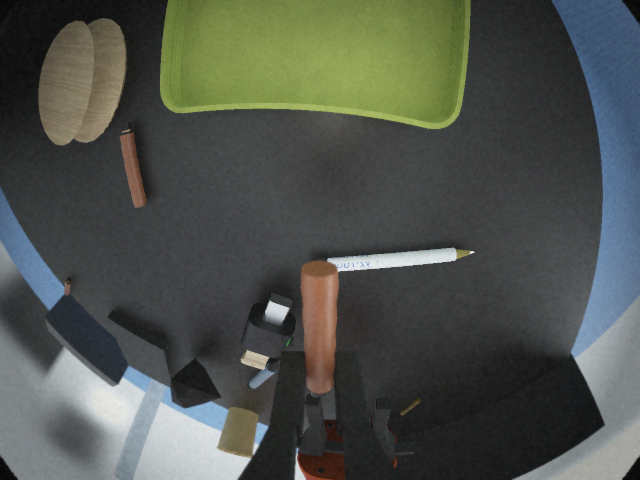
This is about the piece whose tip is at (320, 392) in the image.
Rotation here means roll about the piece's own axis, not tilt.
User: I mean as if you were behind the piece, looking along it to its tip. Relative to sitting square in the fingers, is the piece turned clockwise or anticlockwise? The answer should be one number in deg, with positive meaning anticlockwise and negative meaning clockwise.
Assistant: 9
